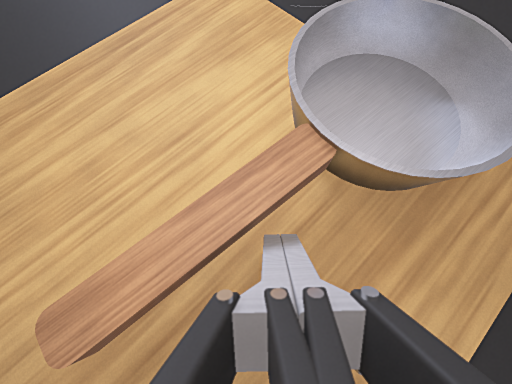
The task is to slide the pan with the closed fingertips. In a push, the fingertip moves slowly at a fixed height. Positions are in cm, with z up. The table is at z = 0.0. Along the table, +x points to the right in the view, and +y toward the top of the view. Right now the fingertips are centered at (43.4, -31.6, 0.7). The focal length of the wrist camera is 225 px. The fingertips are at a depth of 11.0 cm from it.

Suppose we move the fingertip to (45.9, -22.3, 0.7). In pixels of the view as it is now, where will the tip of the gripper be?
(315, 101)

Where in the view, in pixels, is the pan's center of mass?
(369, 112)

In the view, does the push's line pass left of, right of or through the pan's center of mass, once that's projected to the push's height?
Left of it

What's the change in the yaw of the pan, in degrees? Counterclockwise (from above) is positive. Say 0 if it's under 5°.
-43

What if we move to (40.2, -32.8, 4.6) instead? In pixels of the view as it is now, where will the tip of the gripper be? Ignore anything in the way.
(189, 282)

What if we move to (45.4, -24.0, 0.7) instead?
(309, 124)

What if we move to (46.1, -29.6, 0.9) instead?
(333, 213)
